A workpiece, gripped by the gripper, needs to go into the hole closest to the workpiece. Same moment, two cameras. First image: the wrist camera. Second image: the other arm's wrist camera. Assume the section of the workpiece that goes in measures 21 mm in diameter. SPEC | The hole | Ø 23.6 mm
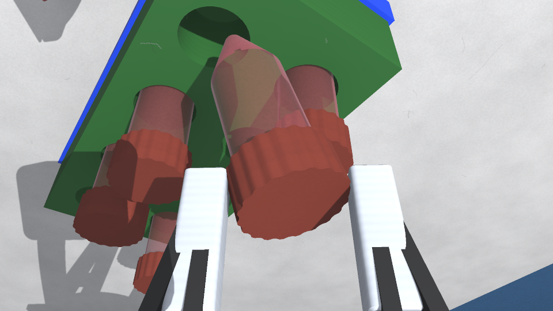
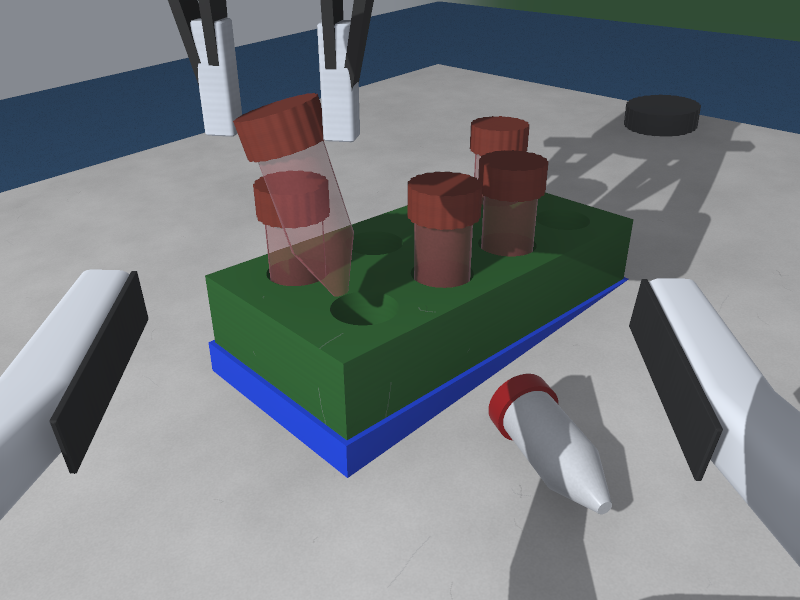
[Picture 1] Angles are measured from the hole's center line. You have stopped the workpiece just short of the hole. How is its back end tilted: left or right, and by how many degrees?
Right, 16°
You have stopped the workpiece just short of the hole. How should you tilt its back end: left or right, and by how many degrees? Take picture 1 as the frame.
Left, 16°
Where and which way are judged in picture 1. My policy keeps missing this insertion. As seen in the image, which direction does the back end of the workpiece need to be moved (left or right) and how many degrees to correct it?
Left, 16 degrees
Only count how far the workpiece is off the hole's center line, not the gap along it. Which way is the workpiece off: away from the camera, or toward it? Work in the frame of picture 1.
toward
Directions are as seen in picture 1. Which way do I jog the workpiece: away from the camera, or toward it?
away
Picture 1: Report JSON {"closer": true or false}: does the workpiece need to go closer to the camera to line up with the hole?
{"closer": false}
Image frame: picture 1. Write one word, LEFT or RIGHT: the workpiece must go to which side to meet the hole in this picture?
LEFT
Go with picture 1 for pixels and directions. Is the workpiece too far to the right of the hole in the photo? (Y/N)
Y
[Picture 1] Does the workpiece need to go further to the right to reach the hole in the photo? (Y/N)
N
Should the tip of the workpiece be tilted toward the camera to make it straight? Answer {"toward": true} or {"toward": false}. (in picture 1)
{"toward": true}
